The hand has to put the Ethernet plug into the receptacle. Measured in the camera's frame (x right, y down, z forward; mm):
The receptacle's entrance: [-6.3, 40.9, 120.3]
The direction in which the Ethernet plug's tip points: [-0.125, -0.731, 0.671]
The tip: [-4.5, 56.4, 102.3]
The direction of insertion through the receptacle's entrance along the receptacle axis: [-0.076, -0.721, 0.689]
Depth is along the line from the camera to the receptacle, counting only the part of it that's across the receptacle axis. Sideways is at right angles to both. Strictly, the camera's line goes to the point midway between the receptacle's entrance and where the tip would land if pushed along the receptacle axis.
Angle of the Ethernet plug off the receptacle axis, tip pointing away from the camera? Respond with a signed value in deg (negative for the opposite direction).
-1
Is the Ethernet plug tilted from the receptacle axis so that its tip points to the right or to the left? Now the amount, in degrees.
Left, 3°
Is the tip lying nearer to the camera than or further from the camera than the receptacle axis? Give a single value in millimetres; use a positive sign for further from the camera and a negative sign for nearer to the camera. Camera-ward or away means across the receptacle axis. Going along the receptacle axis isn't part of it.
-2.3
